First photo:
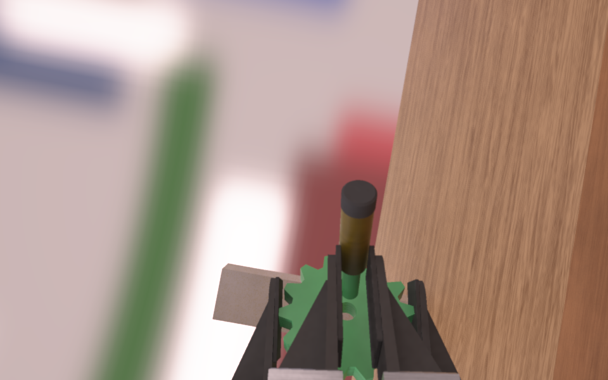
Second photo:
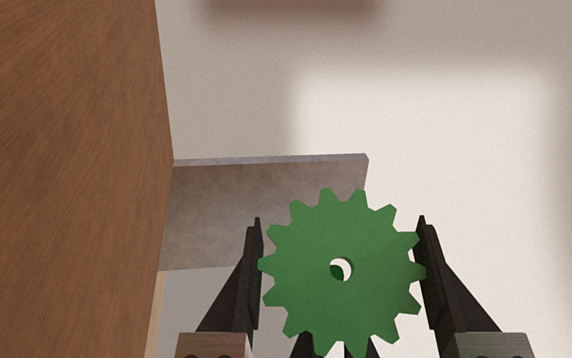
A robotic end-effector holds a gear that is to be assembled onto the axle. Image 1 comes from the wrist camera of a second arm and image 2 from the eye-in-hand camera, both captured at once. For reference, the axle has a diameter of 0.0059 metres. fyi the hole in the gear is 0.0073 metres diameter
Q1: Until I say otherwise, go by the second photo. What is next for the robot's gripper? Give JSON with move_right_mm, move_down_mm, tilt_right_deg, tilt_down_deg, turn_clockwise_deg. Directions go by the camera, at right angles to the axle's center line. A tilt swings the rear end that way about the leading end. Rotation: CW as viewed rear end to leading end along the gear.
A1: {"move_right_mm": -0.4, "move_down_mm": -0.1, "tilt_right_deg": -2, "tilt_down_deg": 0, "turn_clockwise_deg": 0}
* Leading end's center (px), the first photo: (346, 311)
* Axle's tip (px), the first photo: (349, 291)
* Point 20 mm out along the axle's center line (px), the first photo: (347, 318)
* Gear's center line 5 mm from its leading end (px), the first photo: (345, 317)
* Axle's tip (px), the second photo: (335, 273)
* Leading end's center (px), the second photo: (339, 270)
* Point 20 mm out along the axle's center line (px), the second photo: (339, 268)
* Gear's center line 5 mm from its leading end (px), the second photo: (340, 269)
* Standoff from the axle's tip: 13.6 mm
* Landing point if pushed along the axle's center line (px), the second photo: (336, 273)
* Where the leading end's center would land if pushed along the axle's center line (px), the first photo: (348, 292)
